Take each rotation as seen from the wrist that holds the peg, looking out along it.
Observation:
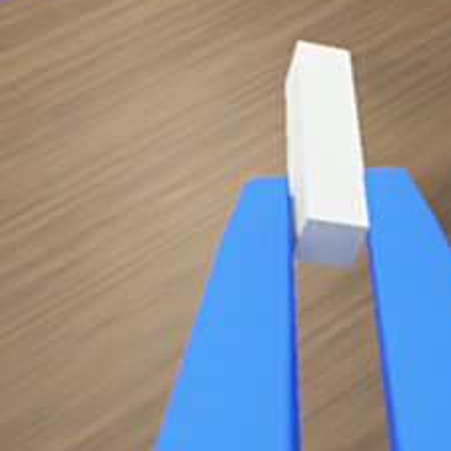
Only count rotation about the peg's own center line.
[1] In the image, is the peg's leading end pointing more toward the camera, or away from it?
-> Away
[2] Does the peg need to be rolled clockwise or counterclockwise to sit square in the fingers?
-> Counterclockwise
